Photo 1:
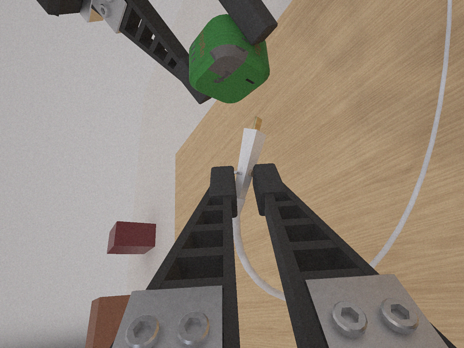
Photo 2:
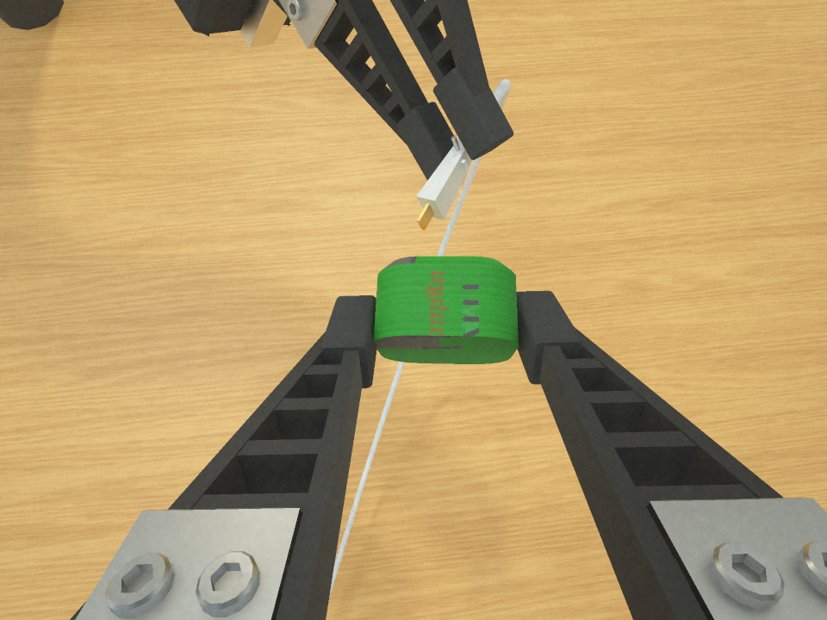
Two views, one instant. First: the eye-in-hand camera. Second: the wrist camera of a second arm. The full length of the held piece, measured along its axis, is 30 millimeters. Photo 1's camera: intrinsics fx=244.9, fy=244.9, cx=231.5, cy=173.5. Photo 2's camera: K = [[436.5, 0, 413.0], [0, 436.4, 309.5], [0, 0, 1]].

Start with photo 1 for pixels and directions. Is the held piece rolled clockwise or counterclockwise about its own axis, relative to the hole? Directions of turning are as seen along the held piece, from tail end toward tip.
Clockwise

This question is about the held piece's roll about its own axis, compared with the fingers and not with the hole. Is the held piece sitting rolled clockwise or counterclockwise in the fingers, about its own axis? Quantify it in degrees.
35° counterclockwise

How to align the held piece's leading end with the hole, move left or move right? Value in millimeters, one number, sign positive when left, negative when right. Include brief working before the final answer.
Tip at (258, 118), hole at (250, 81)
Gap along the axis ≈ 16.4 mm
Pushed straight in, it lands at (254, 81)
Its miss has a component of 4.6 px right
Scale that way ≈ 2.61 px/mm
Offset = 4.6 / 2.61 = 1.8 mm
Answer: +1.8

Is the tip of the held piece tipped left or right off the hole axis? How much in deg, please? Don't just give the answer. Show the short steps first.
Tip at (258, 118)
30 mm back along its center line: (239, 197)
If it were straight, that would be at (267, 198)
The difference has a component of 29.8 px left
At about 2.9 px/mm, that's 29.8 / 2.9 = 10.3 mm
Its tail end leans asin(10.3 / 30) = 20° that way, so its tip points right
Answer: 20° right

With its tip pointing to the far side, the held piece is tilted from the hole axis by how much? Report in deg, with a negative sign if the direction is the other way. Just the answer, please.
-18
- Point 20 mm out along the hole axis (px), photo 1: (254, 127)
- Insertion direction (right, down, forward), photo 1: [-0.06, -0.94, 0.33]
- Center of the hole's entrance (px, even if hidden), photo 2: (422, 287)
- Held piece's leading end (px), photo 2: (420, 225)
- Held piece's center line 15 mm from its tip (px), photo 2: (449, 176)
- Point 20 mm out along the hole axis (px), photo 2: (425, 208)
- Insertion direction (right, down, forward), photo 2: [-0.03, 0.95, -0.30]
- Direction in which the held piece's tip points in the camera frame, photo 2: [-0.48, 0.85, -0.22]
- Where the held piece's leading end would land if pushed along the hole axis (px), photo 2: (418, 289)
